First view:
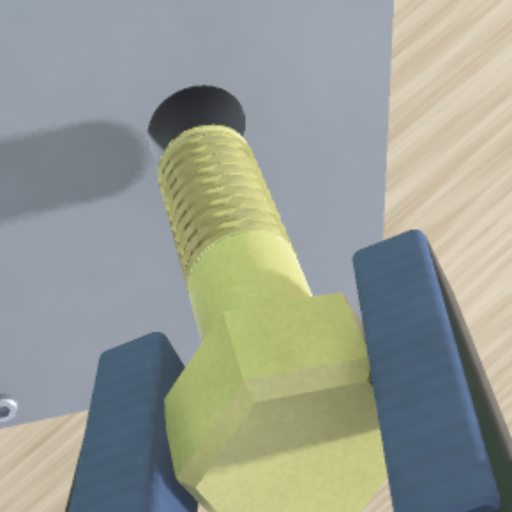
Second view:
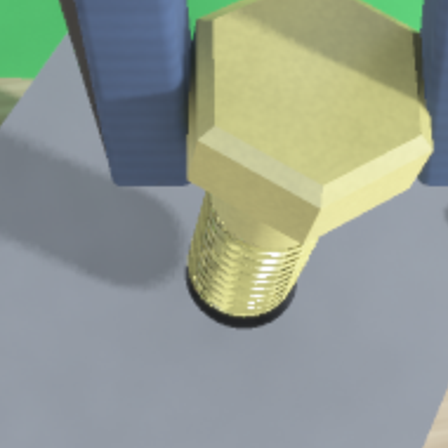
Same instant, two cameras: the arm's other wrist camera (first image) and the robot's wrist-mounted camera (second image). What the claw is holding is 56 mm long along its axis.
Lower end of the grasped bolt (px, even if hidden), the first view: (204,163)
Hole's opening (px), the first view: (197,129)
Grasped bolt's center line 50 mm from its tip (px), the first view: (292,421)
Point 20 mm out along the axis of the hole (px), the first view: (223,202)
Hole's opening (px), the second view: (241,274)
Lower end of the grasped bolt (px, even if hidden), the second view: (241,265)
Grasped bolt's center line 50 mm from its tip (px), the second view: (306,102)
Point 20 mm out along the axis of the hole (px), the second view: (264,219)
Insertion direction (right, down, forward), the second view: [-0.21, 0.47, 0.86]
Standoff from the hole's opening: 7.2 mm
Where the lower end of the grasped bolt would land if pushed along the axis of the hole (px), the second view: (234,284)
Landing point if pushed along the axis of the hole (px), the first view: (195,139)
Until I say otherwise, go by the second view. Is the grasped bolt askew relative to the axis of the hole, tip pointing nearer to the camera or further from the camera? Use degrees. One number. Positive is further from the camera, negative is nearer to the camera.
1
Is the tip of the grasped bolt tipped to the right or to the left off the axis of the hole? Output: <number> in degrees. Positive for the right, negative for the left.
0
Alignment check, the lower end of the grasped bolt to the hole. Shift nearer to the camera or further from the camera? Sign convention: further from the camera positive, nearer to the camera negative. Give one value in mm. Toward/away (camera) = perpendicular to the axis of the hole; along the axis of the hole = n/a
1.9
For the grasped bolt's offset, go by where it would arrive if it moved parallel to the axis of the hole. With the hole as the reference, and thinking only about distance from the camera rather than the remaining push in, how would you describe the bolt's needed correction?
Further from the camera
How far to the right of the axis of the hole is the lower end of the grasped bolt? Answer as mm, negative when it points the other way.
-0.5
